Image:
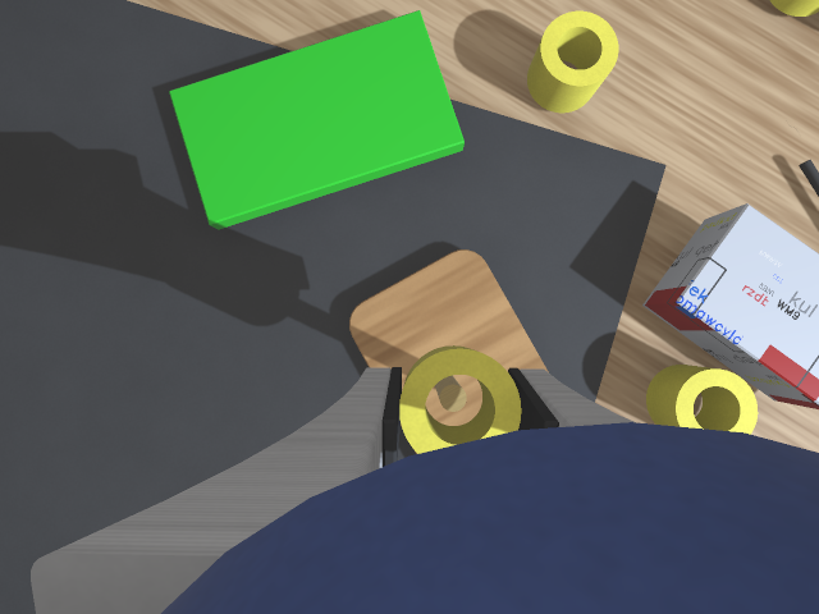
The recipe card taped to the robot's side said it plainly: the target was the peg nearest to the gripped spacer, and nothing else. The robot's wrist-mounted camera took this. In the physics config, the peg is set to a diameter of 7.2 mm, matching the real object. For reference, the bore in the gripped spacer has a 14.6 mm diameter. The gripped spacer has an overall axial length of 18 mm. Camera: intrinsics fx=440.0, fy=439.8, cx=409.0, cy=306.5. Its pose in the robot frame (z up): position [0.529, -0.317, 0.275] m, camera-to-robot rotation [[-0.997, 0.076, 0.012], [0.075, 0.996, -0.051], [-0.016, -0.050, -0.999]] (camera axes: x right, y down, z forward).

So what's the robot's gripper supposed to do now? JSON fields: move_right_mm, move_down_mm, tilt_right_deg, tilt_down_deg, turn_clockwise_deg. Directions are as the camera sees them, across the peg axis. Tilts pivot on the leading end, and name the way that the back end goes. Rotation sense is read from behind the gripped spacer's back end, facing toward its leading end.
{"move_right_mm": 0.5, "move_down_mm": 1.5, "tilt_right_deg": 0, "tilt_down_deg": 0, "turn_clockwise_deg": 0}
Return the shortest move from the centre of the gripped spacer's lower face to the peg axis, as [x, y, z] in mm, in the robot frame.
[-0.4, 1.5, 0.0]
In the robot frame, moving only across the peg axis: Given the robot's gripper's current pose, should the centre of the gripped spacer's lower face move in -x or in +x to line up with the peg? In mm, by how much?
0.4 mm -x
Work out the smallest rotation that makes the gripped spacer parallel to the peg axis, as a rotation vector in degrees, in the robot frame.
[0, 0, 0]
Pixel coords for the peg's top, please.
(453, 398)
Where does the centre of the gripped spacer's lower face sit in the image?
(453, 396)
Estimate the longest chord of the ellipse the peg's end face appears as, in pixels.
27
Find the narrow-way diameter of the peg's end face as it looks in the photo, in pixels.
27
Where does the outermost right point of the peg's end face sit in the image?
(466, 398)
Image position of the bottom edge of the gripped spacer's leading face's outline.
(453, 448)
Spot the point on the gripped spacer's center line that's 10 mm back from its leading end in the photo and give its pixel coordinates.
(456, 403)
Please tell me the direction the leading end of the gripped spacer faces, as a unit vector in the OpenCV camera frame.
[0.02, 0.05, 1.00]
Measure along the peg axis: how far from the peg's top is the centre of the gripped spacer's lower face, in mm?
Unclear when looking along the axis: about 2 to 15 mm. A look from the side would settle it.
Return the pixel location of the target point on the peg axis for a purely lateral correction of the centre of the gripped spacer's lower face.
(455, 402)
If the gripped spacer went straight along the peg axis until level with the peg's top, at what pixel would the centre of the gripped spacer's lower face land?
(451, 392)
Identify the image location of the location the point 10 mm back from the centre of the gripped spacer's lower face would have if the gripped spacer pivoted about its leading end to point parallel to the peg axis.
(457, 403)
